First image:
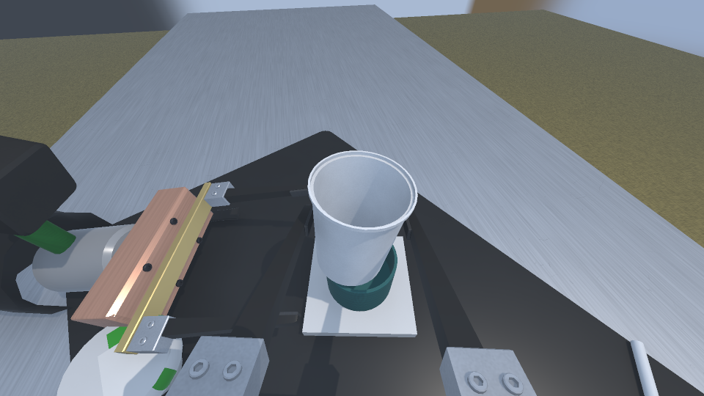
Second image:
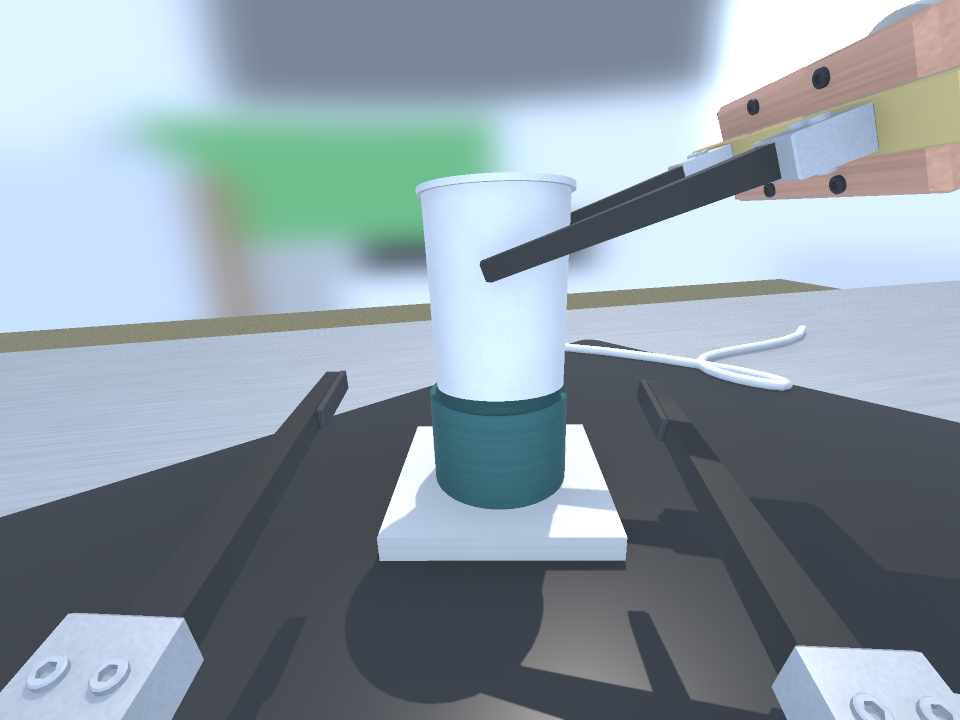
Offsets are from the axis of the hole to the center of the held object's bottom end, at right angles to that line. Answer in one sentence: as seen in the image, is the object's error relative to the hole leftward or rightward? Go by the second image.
Its error is rightward.
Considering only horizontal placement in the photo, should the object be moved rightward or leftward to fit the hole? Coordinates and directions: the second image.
It should be moved leftward.
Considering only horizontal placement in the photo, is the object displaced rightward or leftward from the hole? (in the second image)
It's displaced rightward.
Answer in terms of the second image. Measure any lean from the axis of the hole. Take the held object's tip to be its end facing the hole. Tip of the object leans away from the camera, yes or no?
No
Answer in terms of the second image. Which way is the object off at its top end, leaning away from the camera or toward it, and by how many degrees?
Away from the camera, 6°
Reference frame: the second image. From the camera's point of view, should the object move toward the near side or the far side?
Toward the far side.
